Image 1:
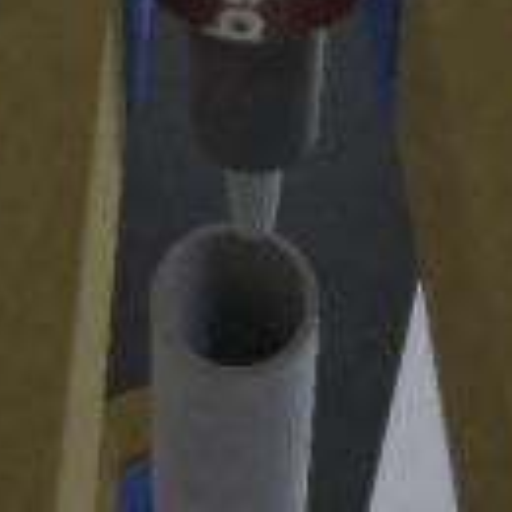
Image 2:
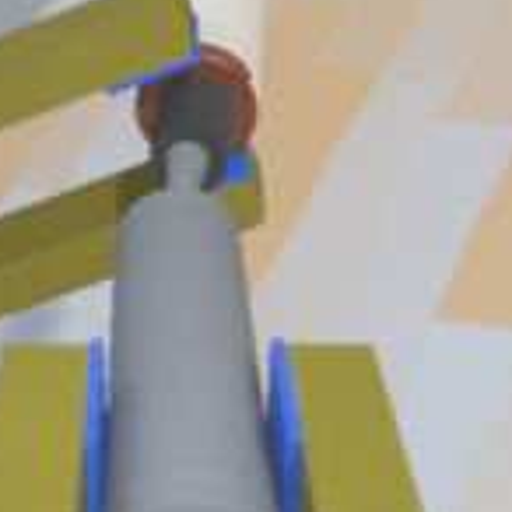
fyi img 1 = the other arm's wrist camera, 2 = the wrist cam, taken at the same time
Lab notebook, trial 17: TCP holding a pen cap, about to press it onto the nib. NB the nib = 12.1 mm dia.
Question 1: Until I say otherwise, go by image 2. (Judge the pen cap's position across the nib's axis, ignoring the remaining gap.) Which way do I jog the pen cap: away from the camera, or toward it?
toward
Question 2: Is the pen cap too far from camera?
Yes
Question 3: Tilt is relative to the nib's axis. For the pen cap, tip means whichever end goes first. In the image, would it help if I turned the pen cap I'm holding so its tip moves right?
Yes
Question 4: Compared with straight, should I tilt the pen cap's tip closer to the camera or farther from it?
Closer to the camera.
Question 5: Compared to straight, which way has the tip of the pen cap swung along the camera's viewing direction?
Away from the camera
